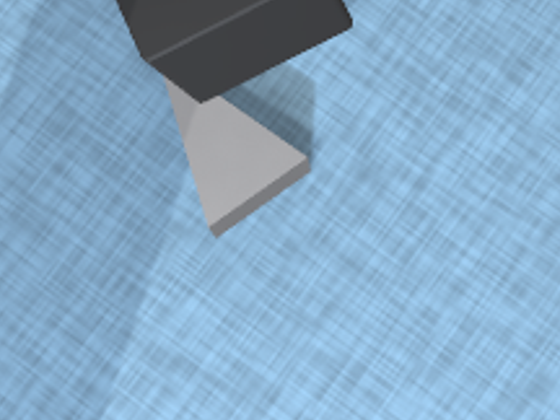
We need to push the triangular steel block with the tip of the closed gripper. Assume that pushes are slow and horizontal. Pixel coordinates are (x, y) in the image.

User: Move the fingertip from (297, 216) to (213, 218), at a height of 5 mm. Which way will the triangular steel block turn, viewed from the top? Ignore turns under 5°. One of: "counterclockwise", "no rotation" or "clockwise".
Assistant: clockwise
